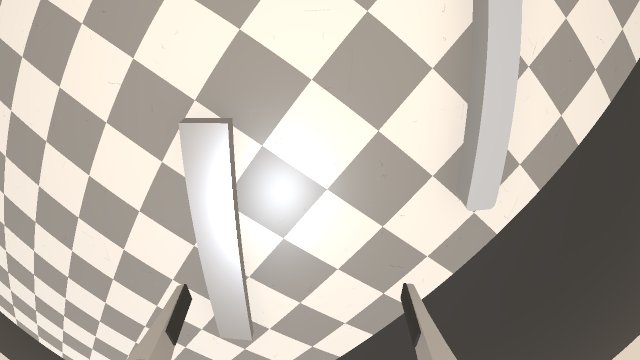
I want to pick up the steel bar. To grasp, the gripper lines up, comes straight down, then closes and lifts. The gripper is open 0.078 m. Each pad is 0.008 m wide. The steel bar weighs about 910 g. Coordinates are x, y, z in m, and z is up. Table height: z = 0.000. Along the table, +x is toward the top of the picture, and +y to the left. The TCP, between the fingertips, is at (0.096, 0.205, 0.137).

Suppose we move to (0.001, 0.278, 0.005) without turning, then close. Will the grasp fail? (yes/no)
no

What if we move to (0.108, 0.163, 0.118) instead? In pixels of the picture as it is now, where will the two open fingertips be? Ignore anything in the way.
(302, 239) and (489, 229)

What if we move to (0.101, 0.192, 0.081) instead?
(246, 203) and (402, 199)
